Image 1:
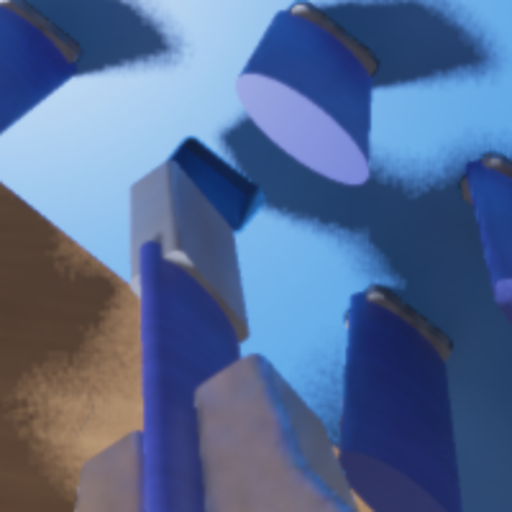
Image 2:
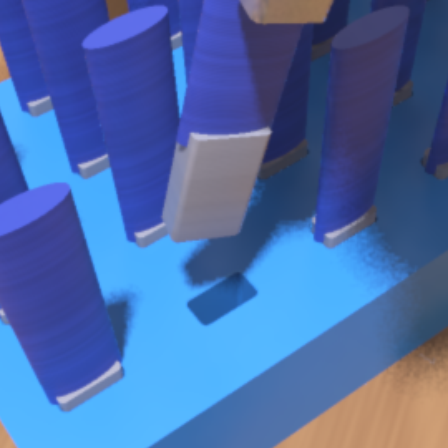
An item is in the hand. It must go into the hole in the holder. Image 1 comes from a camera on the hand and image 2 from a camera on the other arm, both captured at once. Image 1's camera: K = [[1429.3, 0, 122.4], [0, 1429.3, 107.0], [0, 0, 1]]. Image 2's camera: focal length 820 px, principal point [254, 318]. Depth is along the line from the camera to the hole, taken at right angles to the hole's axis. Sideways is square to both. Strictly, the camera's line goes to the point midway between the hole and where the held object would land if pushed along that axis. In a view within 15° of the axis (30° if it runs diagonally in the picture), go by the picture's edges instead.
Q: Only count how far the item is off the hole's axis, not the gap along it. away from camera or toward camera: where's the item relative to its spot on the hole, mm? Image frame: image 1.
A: toward camera, 2.1 mm
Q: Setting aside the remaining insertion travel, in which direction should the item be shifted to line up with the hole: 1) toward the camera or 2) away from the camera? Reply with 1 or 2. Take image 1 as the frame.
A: 2
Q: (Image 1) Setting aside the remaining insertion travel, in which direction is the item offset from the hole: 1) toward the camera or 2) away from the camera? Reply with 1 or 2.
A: 1
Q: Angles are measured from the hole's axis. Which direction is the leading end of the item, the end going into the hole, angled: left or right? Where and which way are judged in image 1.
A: left
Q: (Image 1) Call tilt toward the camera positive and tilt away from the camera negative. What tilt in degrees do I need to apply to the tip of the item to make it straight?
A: -6°
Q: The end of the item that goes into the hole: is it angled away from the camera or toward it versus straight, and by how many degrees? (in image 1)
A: Toward the camera, 6°
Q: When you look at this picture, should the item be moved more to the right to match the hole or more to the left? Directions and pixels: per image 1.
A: right
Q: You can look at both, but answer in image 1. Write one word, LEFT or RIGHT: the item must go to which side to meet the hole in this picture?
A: RIGHT
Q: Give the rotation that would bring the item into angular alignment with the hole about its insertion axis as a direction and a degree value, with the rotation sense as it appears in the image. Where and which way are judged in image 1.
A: anticlockwise 16 deg
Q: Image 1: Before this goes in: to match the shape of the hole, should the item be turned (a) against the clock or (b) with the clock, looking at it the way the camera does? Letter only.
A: a
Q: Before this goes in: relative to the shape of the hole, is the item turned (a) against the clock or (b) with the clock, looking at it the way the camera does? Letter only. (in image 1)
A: b
